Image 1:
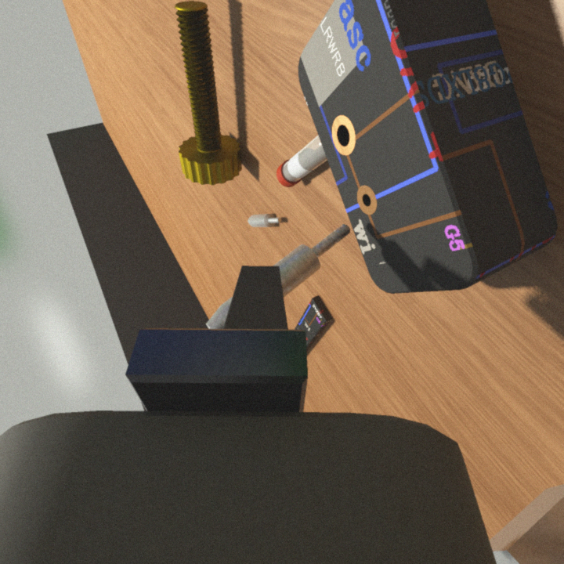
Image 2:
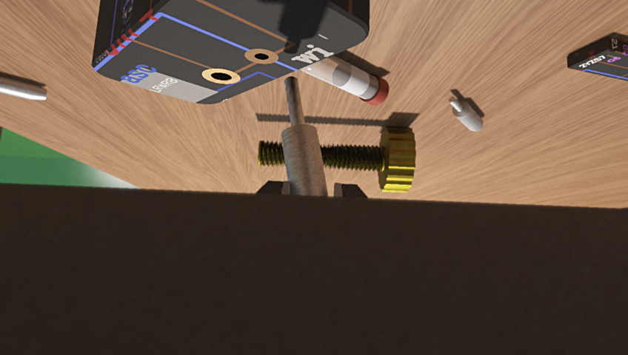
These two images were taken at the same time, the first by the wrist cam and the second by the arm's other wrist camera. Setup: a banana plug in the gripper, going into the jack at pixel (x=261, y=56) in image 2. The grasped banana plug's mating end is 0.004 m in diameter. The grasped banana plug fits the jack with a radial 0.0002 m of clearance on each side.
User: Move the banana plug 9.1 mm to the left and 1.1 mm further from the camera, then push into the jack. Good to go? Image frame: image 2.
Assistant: Not yet. Swing the banana plug's rear end 10° to the left and 11° further from the camera, pivoting on its tip. Then make that move, and slide it straight in.
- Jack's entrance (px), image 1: (366, 200)
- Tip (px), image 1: (347, 228)
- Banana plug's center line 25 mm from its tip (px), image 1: (294, 269)
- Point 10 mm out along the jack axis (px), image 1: (342, 208)
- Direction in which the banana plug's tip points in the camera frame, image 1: [0.75, -0.59, 0.30]
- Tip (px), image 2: (290, 78)
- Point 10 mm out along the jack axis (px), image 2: (259, 87)
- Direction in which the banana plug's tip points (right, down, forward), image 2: [-0.15, -0.93, 0.33]
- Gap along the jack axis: 6.8 mm
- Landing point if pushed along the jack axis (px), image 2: (291, 57)
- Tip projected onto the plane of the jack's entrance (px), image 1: (362, 222)

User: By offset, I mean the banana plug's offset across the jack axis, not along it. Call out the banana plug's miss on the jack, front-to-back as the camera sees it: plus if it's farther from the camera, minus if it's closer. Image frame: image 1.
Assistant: +6.4 mm

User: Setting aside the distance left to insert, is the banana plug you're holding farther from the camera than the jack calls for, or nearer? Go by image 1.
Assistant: Farther
